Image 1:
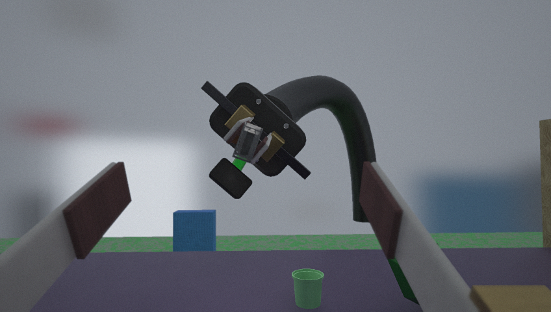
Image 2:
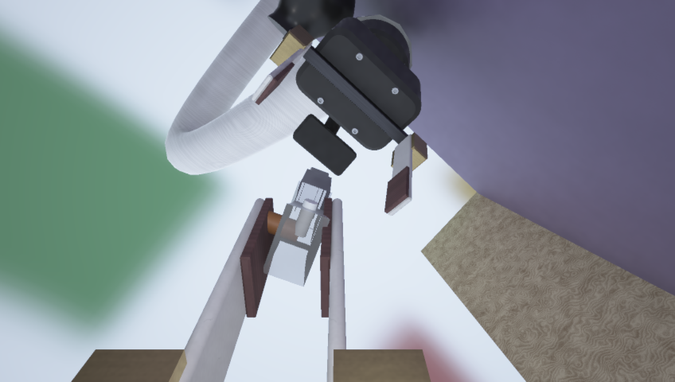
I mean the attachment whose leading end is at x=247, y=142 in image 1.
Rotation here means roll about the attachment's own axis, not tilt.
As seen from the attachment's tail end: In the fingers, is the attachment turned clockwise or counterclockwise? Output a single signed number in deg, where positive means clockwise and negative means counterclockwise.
+20.8
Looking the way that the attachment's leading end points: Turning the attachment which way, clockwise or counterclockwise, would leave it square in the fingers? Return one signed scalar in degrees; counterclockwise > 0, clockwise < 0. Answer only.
+20.8
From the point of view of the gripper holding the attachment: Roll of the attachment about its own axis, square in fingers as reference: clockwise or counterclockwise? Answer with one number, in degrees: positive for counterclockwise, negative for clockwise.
-20.8
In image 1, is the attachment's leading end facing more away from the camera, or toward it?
Toward
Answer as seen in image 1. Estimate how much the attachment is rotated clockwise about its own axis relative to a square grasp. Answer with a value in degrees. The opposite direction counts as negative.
-20.8
